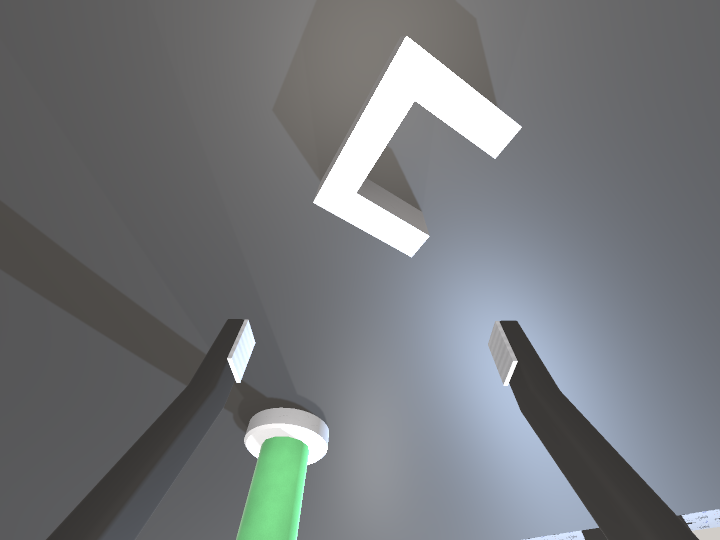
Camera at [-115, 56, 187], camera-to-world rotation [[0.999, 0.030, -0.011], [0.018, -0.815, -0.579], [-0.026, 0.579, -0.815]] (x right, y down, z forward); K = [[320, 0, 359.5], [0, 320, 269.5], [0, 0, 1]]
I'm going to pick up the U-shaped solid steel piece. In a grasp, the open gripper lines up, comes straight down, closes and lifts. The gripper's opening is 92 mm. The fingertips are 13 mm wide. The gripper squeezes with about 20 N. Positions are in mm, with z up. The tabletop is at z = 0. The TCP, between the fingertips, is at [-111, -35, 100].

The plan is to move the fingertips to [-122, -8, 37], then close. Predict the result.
The fingers miss it, and close on air.

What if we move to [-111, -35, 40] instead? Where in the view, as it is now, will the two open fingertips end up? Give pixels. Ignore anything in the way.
[285, 249] and [456, 249]

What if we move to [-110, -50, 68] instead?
[280, 303] and [466, 304]

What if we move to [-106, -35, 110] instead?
[258, 350] and [513, 352]
